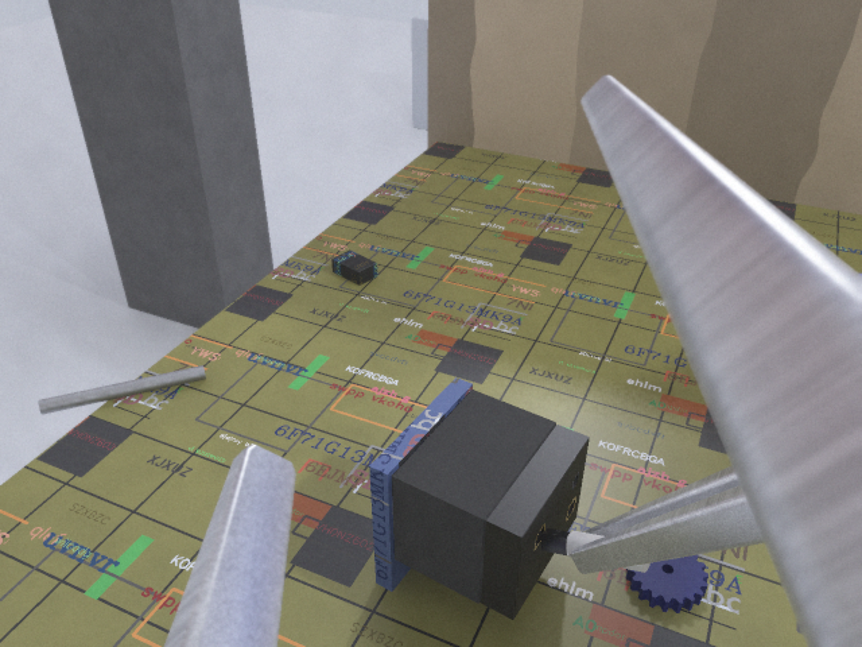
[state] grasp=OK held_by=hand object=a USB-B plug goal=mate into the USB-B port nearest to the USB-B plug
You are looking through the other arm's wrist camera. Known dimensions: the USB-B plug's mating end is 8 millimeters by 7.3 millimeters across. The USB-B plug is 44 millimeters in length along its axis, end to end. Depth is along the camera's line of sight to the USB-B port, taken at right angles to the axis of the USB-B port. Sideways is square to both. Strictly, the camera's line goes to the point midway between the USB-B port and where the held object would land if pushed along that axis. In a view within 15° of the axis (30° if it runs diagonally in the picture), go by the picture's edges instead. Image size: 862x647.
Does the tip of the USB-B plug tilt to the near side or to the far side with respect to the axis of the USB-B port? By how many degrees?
13° to the far side
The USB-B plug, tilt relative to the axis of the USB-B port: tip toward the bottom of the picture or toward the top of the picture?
down
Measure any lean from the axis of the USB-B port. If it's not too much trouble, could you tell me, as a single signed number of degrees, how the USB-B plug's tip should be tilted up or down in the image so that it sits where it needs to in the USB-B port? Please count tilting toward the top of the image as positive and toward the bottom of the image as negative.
+13°
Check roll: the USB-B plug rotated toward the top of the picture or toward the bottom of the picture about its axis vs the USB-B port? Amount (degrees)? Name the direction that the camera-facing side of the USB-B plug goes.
Hard to tell from this view: somewhere between 22° up and 11° down. A closer look or another angle would help.
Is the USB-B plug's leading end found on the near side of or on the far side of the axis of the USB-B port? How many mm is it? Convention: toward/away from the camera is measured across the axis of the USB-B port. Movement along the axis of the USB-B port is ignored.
Hard to tell from this view: somewhere between 8 mm to the near side and 3 mm to the far side. A closer look or another angle would help.
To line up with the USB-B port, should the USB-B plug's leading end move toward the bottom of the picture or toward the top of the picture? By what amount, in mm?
0 mm
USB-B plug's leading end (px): (544, 538)
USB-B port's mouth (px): (540, 535)
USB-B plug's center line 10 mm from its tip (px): (566, 542)
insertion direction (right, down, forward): [-0.85, -0.30, 0.43]
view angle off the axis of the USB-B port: 77°
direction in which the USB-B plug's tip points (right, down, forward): [-0.83, -0.02, 0.56]
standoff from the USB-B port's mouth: 2 mm
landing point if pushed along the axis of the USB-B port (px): (539, 536)
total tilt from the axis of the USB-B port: 18°
